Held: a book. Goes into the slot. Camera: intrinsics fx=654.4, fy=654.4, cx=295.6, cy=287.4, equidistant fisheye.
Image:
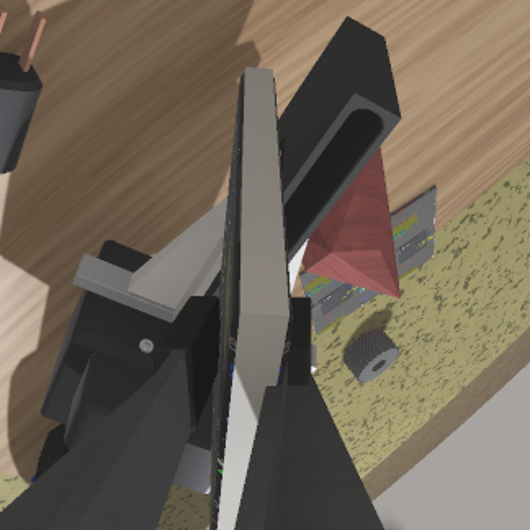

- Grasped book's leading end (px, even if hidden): (241, 217)
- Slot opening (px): (287, 227)
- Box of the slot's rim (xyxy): [211, 106, 387, 320]
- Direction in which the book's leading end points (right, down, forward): [-0.06, -0.66, 0.75]
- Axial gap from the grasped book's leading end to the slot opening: 6 mm
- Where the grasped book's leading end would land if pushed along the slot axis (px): (243, 204)

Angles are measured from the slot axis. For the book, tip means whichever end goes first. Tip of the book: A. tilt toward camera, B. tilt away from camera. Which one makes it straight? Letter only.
A

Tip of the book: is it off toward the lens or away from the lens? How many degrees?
Away from the lens, 4°

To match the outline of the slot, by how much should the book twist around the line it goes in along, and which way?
Clockwise, 21°.

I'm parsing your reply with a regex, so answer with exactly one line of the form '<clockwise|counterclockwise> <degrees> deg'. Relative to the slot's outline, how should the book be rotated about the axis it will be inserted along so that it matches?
clockwise 21 deg

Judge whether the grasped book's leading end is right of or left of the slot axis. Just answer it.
Left

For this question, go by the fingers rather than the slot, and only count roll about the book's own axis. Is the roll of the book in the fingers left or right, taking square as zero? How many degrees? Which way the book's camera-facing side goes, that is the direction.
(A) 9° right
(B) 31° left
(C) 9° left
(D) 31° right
A

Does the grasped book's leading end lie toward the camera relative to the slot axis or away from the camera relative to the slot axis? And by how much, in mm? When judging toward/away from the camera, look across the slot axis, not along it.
Toward, 7 mm

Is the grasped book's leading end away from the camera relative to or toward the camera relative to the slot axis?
Toward

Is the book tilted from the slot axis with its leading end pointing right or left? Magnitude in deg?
Left, 4°

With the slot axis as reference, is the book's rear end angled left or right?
Right
